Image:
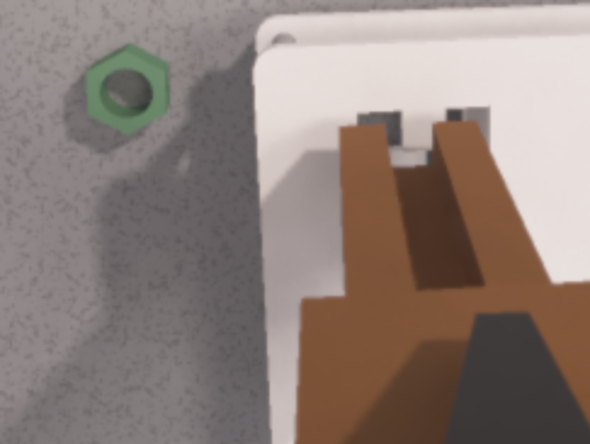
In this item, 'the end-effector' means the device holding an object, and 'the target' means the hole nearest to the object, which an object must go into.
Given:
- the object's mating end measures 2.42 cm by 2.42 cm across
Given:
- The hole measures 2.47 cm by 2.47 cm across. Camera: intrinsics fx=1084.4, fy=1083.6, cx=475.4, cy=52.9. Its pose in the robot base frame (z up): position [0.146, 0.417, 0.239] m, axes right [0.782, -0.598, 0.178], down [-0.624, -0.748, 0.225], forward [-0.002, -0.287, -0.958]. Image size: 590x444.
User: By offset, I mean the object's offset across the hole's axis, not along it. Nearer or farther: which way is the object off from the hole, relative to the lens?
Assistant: Nearer
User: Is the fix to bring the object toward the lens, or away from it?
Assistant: Away from the lens, 1.5 mm.
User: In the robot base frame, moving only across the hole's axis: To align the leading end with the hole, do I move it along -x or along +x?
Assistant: +x
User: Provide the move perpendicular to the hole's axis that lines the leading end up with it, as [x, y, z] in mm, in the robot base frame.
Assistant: [2.9, -2.6, 0.0]
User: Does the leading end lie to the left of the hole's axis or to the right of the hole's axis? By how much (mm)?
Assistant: left, 3.6 mm
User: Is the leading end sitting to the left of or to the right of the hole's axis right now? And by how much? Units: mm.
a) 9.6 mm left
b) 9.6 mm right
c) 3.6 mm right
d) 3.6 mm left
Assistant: d
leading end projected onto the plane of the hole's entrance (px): (404, 173)
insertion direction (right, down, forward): [-0.18, -0.23, 0.96]
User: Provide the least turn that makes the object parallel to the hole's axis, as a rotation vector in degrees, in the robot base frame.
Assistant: [1, 2, 0]
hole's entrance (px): (424, 173)
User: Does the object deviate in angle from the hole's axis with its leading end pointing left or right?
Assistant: right
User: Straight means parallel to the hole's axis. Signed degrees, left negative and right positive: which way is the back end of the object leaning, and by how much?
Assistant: -2°
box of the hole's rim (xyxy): [357, 107, 490, 238]
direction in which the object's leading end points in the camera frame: [-0.14, -0.23, 0.96]
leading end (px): (408, 185)
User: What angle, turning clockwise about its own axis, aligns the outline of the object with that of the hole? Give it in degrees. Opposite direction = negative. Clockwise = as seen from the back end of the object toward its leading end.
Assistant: 0
